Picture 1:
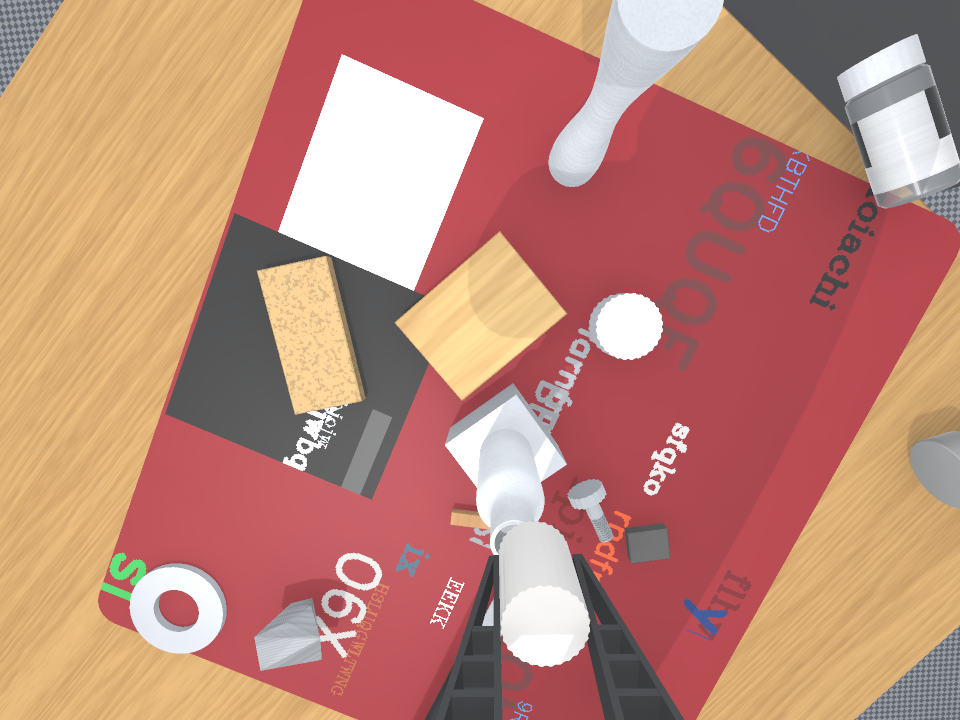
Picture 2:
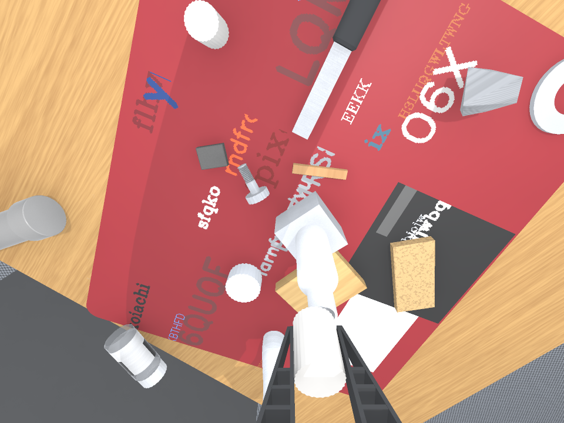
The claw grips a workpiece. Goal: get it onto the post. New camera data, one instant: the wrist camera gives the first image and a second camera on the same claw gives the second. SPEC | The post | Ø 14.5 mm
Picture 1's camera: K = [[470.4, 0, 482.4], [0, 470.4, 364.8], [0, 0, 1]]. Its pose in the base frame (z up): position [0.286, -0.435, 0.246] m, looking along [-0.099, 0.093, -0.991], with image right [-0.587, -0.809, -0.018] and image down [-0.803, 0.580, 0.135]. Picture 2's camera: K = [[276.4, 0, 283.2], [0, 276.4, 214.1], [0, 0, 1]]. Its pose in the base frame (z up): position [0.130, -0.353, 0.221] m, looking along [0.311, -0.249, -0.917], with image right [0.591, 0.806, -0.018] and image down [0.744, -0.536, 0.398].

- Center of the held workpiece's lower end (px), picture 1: [533, 554]
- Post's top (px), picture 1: [514, 543]
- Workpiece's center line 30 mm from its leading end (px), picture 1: [545, 626]
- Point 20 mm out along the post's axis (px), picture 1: [518, 583]
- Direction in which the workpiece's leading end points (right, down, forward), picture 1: [0.02, -0.15, 0.99]
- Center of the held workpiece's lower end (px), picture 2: [313, 322]
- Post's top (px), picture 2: [323, 316]
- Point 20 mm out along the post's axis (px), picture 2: [328, 349]
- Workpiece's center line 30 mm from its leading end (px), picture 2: [320, 380]
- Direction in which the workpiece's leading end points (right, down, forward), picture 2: [0.02, -0.38, 0.92]
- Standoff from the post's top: 4.9 mm
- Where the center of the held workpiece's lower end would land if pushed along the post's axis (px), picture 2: [312, 315]
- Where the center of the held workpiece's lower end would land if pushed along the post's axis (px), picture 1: [532, 545]

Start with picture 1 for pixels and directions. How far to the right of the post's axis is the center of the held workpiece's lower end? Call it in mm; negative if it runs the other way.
5.2

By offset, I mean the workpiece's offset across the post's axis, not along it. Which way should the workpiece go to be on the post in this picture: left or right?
left

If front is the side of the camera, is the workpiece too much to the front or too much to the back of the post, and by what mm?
Too much to the back, 1.2 mm.

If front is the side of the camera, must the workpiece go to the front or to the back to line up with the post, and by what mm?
To the front, 1.2 mm.

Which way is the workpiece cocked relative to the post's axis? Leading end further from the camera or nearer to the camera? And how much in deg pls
Nearer, 1°
